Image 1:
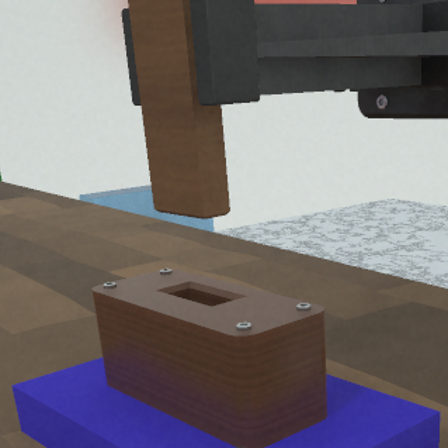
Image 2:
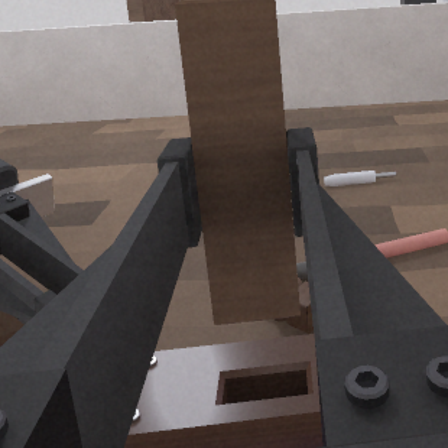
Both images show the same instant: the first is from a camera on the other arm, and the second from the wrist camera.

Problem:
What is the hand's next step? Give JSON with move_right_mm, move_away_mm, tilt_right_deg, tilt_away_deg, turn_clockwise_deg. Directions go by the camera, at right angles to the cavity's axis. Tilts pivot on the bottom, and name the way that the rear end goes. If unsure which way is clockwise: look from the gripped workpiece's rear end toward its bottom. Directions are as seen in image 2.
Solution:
{"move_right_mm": -0.2, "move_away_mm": -0.2, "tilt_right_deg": 0, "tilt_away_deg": 0, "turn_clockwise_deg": 0}
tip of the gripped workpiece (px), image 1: [191, 213]
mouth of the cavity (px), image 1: [200, 293]
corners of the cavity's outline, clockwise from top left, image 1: [162, 290], [189, 283], [240, 296], [212, 304]
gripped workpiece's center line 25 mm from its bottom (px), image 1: [181, 119]
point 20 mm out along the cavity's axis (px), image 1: [193, 225]
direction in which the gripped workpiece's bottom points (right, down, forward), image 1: [0.05, 0.91, 0.41]
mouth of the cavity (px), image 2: [265, 382]
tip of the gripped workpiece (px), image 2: [258, 312]
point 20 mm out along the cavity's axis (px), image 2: [258, 323]
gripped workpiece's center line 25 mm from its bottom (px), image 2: [250, 233]
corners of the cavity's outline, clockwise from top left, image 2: [224, 374], [305, 365], [307, 390], [221, 400]
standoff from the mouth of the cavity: 23 mm
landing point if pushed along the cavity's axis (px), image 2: [265, 381]
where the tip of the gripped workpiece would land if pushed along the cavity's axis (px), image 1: [199, 293]
